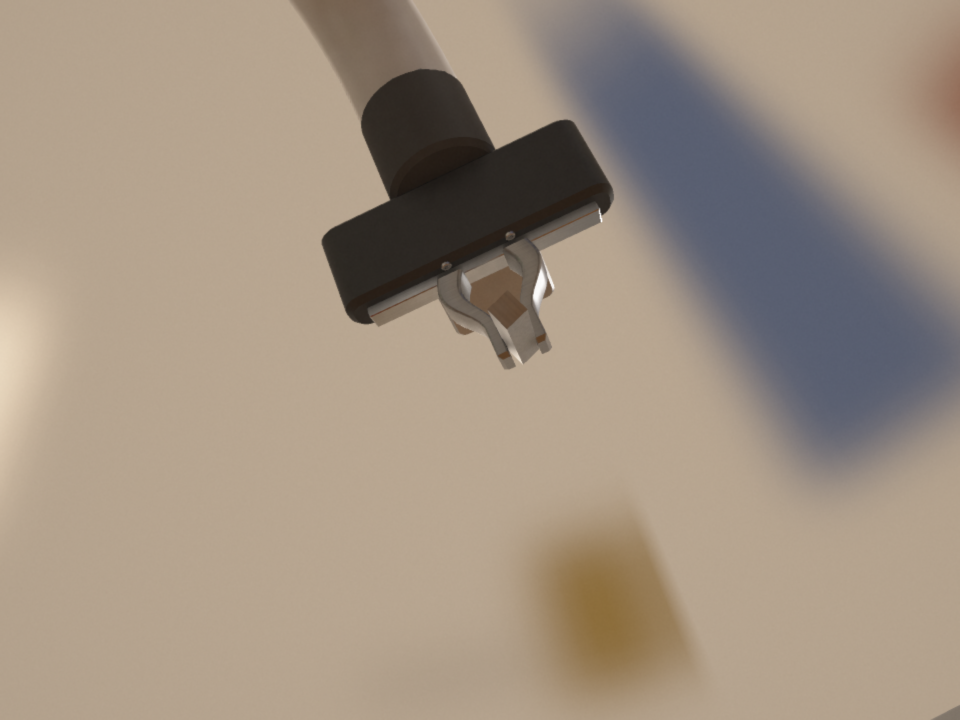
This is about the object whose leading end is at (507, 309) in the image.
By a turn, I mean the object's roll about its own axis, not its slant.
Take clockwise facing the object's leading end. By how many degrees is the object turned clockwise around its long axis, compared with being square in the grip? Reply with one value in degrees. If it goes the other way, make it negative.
-19.5

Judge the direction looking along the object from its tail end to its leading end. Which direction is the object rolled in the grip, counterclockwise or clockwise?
Clockwise

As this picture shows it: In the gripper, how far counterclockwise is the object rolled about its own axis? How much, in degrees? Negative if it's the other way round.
19.5
